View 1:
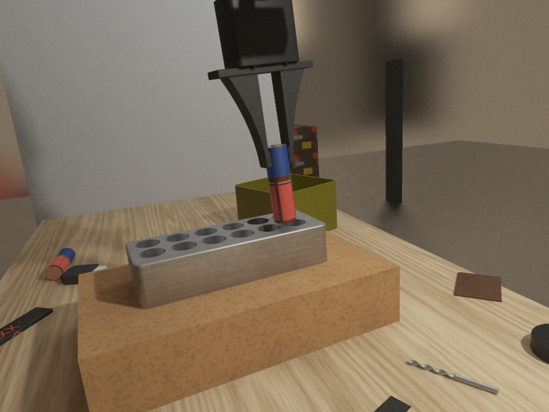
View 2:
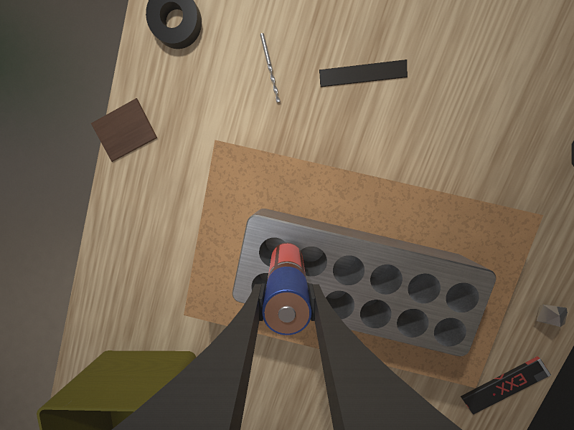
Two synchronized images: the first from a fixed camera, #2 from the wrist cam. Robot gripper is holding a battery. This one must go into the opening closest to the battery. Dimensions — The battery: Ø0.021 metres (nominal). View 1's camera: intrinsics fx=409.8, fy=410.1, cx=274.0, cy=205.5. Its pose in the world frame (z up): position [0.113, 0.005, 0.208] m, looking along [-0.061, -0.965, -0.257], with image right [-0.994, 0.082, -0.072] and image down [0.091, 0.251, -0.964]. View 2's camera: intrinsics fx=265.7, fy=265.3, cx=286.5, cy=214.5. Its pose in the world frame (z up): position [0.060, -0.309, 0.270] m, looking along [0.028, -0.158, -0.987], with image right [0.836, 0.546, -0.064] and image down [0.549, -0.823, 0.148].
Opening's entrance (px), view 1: (294, 222)
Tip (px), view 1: (285, 219)
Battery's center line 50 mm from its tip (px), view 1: (277, 167)
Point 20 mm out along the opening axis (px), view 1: (292, 202)
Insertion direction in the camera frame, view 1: [0.07, 0.96, 0.26]
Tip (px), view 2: (286, 257)
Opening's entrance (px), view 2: (274, 252)
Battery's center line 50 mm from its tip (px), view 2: (286, 291)
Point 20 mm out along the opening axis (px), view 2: (270, 261)
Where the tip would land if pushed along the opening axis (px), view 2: (287, 255)
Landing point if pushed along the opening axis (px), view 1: (285, 224)

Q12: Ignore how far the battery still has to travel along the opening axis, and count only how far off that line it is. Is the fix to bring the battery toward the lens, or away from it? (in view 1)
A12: Away from the lens, 4.4 mm.

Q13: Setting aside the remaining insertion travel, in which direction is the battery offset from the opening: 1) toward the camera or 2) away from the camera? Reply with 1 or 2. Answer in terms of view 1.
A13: 1

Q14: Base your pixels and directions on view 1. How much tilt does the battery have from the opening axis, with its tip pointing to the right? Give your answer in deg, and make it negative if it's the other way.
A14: 4

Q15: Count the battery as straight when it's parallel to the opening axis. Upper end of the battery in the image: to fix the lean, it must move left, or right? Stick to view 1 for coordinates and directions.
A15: right

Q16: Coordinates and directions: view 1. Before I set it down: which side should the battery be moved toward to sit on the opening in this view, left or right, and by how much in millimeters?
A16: Right, 8.1 millimeters
